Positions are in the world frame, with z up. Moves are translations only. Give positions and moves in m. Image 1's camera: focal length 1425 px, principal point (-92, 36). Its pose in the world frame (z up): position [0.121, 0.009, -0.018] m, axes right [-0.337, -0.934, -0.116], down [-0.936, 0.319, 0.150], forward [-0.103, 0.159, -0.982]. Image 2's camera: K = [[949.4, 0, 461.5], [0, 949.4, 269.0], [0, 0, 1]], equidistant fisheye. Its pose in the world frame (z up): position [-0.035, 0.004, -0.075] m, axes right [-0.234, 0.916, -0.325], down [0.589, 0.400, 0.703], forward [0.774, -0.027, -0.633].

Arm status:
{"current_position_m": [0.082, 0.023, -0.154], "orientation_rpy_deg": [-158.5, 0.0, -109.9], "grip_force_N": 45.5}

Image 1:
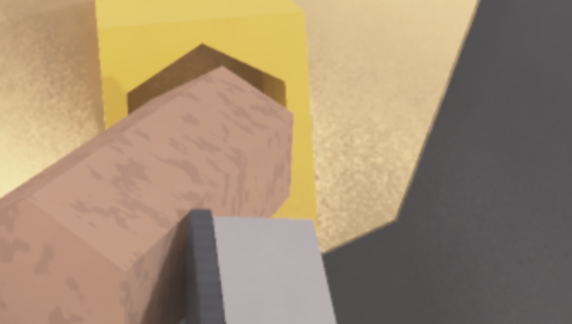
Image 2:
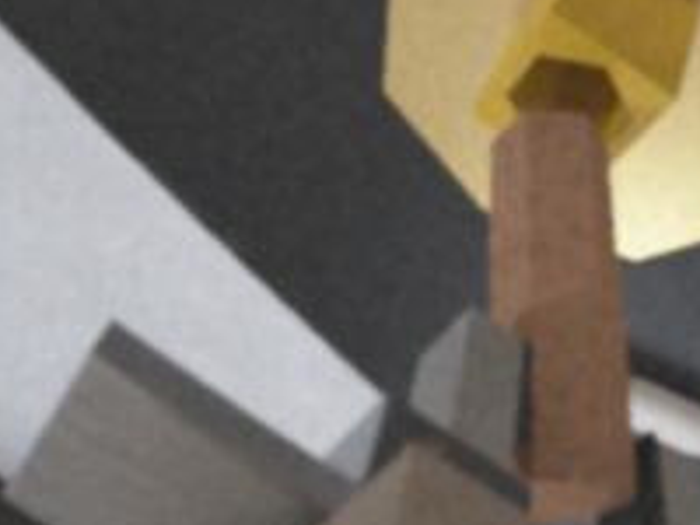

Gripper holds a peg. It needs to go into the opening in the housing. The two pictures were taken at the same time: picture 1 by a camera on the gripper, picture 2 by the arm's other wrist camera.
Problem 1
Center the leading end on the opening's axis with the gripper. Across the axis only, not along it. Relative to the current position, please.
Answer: [0.000, 0.001, 0.000]
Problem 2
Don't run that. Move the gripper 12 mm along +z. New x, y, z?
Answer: [0.082, 0.023, -0.142]
